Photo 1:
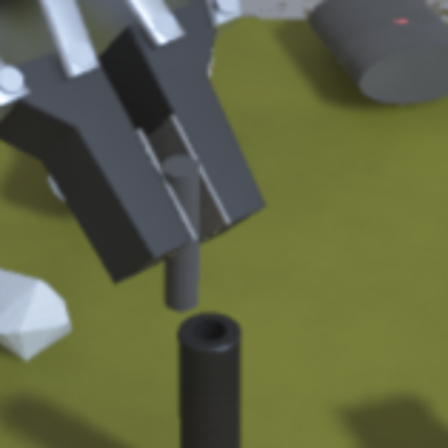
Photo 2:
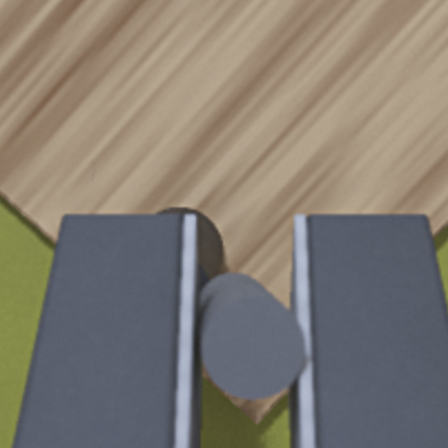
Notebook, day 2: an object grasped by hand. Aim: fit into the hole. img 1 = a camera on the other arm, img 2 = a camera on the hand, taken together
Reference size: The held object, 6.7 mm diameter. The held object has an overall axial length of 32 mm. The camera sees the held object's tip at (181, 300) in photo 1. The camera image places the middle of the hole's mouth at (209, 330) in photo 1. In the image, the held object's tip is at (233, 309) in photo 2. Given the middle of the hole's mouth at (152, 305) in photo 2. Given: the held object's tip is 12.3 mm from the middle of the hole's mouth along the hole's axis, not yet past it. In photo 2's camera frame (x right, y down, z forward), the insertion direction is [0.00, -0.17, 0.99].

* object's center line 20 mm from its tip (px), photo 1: (181, 218)
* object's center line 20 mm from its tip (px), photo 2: (244, 330)
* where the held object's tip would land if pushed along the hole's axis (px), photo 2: (235, 289)
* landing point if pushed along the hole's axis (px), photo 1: (182, 351)
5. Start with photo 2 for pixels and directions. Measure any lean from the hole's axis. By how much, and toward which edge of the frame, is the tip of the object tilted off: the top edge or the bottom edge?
5° toward the bottom edge
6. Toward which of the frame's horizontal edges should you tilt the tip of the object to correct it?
Toward the top edge
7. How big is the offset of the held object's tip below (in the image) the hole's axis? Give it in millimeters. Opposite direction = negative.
-1.6
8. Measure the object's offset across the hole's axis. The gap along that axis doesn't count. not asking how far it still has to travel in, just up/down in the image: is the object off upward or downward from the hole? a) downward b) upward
b
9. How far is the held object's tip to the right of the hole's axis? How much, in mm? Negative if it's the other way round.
8.5
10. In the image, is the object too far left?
No
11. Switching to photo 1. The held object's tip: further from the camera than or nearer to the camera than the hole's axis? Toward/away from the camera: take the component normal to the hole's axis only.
nearer
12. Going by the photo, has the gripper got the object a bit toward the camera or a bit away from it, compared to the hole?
A bit toward the camera, 6.7 mm.
